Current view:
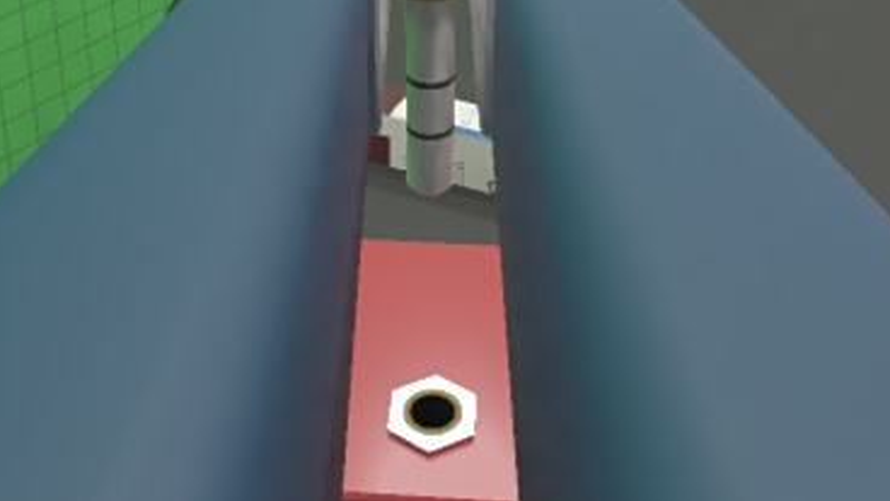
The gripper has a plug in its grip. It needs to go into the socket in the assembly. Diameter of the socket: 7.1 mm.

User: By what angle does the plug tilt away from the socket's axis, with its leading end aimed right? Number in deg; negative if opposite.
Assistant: 0

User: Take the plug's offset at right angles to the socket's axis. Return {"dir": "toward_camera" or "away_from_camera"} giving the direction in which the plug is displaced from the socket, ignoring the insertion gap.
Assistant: {"dir": "toward_camera"}

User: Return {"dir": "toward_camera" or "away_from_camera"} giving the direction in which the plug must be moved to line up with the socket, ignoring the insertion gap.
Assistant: {"dir": "away_from_camera"}

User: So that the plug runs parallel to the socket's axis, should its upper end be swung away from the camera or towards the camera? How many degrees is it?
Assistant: 0 degrees
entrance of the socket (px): (432, 411)
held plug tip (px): (430, 185)
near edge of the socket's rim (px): (432, 430)
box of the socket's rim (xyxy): [409, 393, 456, 430]
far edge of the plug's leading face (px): (430, 175)
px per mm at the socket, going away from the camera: 5.2
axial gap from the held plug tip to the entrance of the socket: 42.2 mm
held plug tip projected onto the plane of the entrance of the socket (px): (430, 429)
